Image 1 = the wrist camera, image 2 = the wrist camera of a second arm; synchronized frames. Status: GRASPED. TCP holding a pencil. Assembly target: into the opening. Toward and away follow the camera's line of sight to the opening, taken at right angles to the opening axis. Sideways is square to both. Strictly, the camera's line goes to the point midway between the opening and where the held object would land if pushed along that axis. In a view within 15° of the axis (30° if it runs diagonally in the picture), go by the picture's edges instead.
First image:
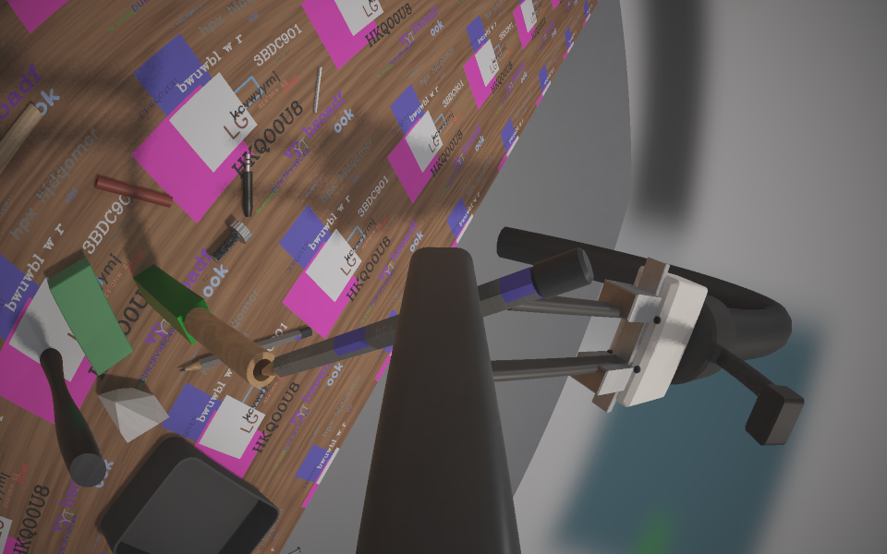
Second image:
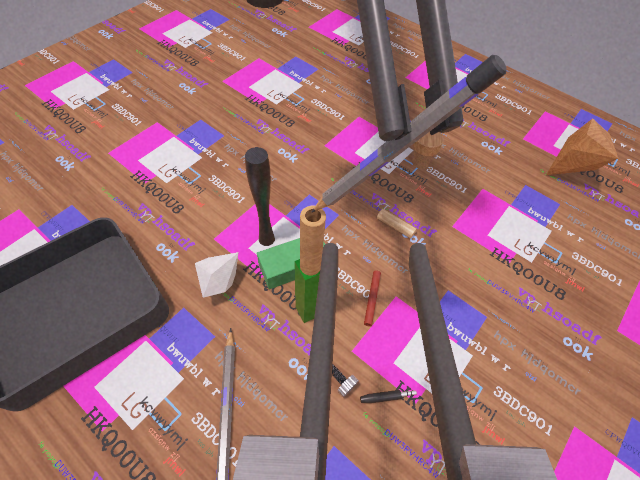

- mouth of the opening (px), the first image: [263, 370]
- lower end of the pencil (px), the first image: [258, 373]
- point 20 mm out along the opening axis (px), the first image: [291, 389]
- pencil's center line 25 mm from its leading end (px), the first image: [293, 362]
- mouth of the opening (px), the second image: [313, 215]
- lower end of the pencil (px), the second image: [312, 211]
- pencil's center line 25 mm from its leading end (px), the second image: [335, 193]
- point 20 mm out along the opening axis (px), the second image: [314, 195]
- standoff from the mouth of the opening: 0.4 mm
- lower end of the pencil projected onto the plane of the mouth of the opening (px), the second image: [312, 212]
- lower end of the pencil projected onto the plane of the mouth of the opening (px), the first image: [258, 373]
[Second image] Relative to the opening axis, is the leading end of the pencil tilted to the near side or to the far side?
far side
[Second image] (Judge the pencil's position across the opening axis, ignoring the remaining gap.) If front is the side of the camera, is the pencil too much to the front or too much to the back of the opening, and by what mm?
Too much to the back, 2.6 mm.
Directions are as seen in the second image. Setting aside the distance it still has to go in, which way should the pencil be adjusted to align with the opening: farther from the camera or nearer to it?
Nearer
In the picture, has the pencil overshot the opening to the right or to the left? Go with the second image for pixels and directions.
It has overshot to the left.
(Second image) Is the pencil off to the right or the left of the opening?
It's off to the left.
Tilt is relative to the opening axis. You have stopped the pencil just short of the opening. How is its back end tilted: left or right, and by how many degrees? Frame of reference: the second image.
Right, 32°
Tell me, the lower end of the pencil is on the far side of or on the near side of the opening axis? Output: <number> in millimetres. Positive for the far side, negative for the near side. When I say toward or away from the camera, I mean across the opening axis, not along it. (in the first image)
-1.4
